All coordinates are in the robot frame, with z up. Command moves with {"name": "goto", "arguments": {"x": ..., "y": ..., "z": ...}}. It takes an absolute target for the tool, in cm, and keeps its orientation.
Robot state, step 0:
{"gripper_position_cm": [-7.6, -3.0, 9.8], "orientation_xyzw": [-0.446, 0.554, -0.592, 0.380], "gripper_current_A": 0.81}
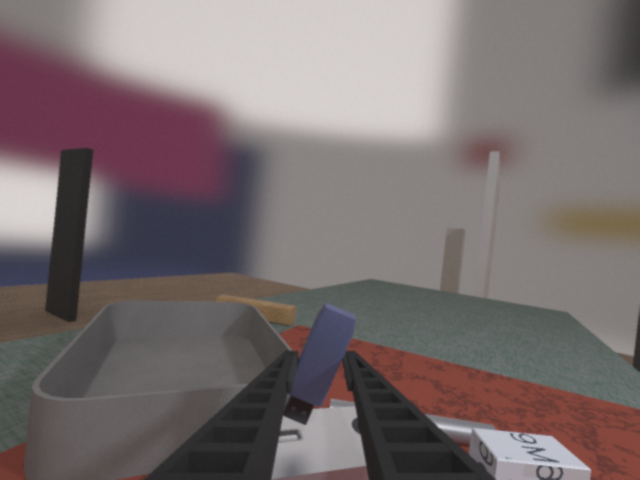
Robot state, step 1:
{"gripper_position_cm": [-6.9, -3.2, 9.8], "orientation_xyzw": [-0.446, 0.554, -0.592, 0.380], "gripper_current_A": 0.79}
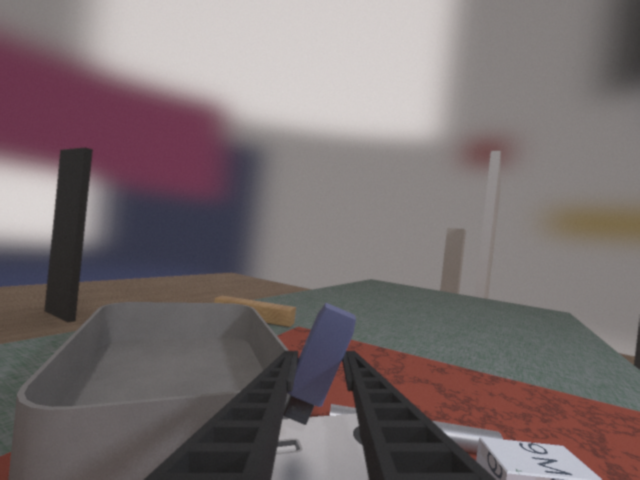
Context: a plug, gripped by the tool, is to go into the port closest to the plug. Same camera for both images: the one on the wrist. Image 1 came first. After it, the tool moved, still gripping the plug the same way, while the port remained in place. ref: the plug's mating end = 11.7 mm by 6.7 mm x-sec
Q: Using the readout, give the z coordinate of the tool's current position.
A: 9.8 cm
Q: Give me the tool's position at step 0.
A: [-7.6, -3.0, 9.8]
